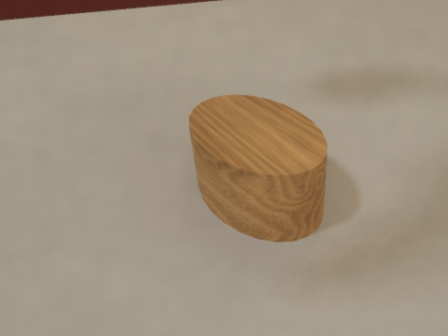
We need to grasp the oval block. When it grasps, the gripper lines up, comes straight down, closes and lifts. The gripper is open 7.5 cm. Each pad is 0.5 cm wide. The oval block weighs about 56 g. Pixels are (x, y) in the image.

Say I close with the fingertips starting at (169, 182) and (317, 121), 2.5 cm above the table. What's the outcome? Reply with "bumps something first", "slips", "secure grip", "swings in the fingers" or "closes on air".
secure grip
